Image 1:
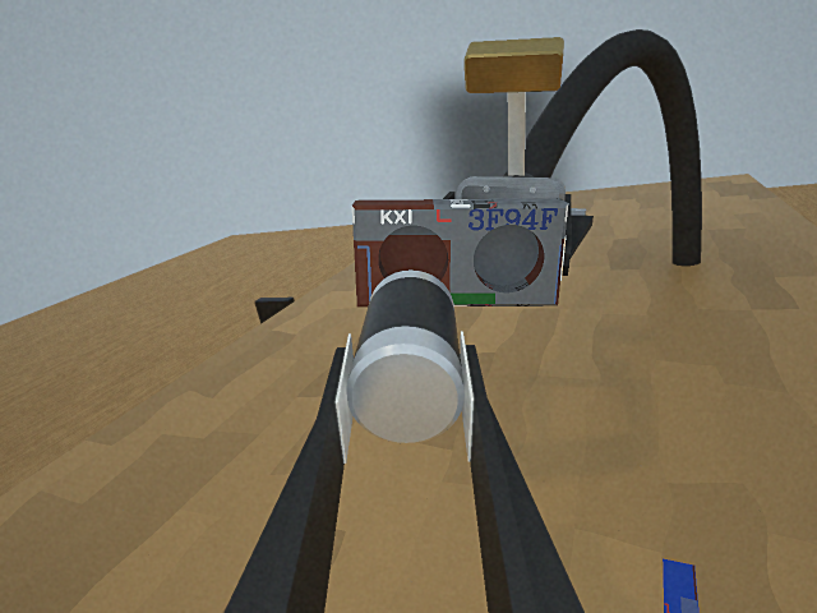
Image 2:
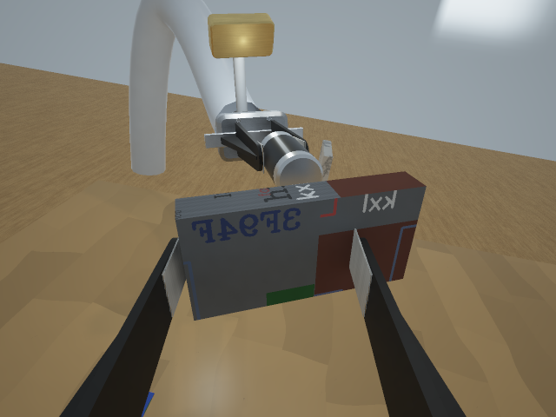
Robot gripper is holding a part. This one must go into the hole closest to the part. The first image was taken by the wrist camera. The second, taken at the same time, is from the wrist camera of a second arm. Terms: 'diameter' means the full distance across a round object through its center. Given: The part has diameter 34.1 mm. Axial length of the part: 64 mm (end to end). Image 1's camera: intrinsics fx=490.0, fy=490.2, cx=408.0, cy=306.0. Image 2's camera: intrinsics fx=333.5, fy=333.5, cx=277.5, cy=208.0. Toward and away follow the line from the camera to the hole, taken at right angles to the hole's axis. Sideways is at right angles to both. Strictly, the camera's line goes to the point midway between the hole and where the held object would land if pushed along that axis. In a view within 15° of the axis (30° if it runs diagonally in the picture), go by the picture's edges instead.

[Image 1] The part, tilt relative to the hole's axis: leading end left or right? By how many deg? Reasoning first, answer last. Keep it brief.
Leading end at [411, 308]
50 mm back along its center line: [406, 373]
If it were straight, that would be at [409, 366]
The difference has a component of 2.3 px left
At about 3.23 px/mm, that's 2.3 / 3.23 = 0.7 mm
Its tail end leans asin(0.7 / 50) = 1° that way, so its leading end points right
So: 1° right

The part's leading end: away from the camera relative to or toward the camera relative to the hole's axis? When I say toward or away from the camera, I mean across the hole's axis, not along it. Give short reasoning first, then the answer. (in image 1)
Image 1: leading end at [411, 308], hole at [413, 260]
Image 2: leading end at [300, 178], hole at [339, 226]
Let g be the gap along the axis, d the offset away from image 1's camera, and s the offset to the right in image 1
s ≈ 0.1 mm
In image 1 it looks 19.4 mm out along the axis: 0.27 g + 0.96 d = 19.4
In image 2 it looks 41.3 mm out along the axis: 0.67 g - 0.63 d + 0.4 s = 41.3
Solving: g = 63.7 mm, d = 2.3 mm
So: Away

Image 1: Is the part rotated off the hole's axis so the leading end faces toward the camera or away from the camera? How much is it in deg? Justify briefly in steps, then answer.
Leading end at [411, 308]
50 mm back along its center line: [406, 373]
If it were straight, that would be at [409, 366]
The difference has a component of 6.8 px away from the camera
At about 2.87 px/mm, that's 6.8 / 2.87 = 2.4 mm
Its tail end leans asin(2.4 / 50) = 3° that way, so its leading end points toward the camera
So: 3° toward
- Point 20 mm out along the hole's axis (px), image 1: [412, 271]
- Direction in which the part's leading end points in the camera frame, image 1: [0.04, -0.40, 0.92]
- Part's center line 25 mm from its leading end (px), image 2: [290, 166]
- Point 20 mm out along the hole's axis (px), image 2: [325, 207]
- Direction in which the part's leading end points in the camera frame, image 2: [0.24, 0.45, -0.86]
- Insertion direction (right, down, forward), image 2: [0.26, 0.49, -0.83]
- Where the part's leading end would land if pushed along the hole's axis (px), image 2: [339, 229]
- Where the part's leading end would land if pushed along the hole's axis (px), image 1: [413, 264]
